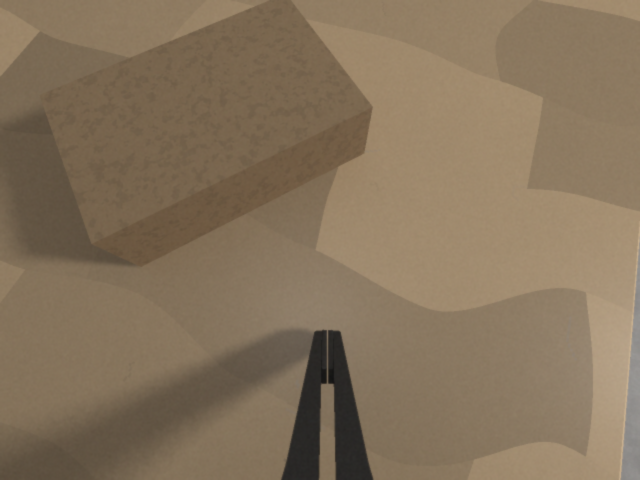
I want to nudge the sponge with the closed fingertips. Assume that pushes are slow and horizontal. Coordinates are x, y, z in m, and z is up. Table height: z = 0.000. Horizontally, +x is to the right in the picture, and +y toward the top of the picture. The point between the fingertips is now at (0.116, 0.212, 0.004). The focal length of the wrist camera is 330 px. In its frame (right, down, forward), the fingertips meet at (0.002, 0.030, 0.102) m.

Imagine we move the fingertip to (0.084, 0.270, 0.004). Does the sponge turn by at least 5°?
No.

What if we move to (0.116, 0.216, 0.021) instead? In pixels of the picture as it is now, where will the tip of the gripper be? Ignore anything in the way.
(327, 320)
